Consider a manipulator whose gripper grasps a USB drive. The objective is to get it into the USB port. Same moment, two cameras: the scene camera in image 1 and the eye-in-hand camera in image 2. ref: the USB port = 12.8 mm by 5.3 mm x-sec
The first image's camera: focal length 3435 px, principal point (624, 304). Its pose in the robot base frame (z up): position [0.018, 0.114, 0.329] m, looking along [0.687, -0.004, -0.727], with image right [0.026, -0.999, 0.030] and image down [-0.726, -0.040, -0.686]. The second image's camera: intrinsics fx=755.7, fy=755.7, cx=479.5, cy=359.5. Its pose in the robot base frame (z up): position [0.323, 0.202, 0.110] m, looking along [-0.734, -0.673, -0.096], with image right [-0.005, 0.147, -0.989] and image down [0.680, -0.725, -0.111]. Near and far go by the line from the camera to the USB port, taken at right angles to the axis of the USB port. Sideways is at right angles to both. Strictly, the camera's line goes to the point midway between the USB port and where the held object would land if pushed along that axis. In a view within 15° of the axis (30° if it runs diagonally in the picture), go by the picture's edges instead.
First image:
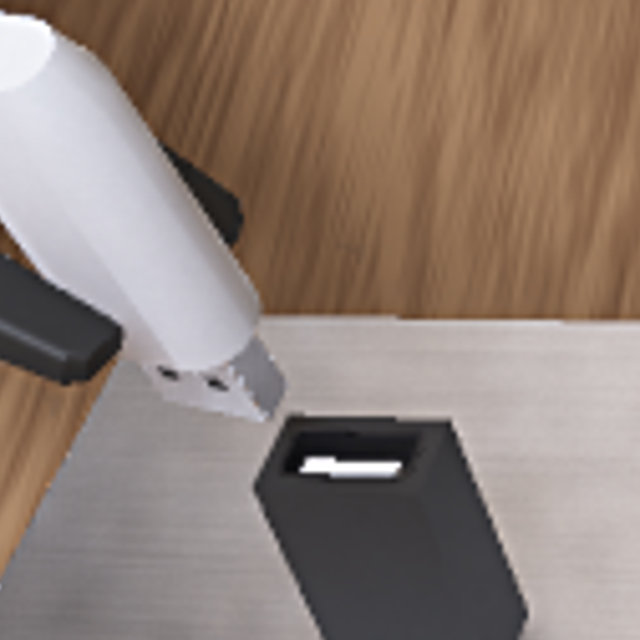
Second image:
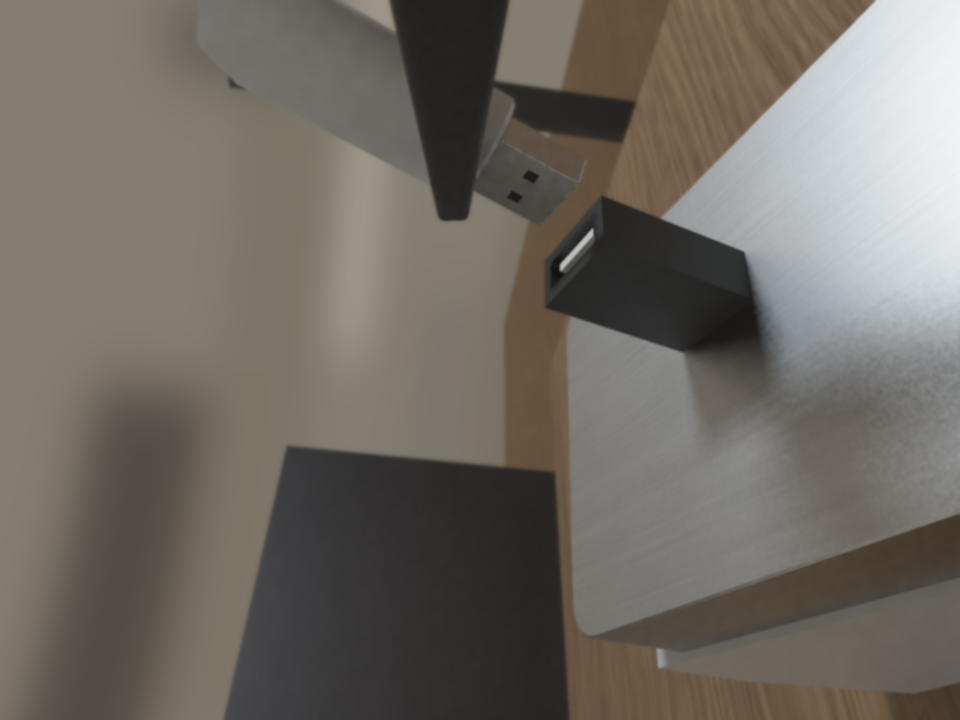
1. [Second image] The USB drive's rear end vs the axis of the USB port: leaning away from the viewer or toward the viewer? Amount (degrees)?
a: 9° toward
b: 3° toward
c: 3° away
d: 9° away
d

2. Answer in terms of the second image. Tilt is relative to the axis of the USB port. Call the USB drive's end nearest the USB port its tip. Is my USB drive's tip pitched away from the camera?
No.

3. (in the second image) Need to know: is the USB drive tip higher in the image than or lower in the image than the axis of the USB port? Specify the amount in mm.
7.5 mm higher

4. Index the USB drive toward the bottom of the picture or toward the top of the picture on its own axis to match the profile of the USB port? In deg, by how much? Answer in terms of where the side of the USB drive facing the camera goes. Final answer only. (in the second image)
10° up

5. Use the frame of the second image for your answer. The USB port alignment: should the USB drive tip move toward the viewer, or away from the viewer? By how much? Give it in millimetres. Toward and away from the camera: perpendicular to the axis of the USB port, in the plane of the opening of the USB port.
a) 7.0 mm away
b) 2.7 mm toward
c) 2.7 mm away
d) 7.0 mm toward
a

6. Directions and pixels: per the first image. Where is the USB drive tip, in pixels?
(227, 392)

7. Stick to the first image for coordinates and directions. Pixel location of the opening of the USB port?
(351, 453)

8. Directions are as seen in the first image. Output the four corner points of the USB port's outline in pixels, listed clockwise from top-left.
(299, 431), (422, 435), (404, 476), (280, 472)

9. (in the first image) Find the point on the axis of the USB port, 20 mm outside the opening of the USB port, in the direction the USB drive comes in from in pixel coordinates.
(283, 298)

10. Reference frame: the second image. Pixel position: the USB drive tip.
(562, 194)

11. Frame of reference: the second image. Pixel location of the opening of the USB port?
(571, 253)

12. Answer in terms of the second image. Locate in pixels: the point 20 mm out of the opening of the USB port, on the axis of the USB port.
(452, 210)

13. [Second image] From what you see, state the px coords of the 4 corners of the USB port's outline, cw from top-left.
(593, 214), (595, 241), (551, 289), (550, 263)

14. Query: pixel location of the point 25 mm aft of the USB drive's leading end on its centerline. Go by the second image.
(400, 105)

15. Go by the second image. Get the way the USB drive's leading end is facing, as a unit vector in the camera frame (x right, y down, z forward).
[0.88, 0.42, 0.21]

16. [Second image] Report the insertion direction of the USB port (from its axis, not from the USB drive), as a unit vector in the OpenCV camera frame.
[0.90, 0.26, 0.34]

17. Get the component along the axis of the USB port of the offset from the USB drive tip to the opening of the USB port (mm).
7.6

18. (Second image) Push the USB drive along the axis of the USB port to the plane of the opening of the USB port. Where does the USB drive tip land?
(609, 212)

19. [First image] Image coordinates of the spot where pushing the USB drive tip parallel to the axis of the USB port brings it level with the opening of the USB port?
(253, 449)
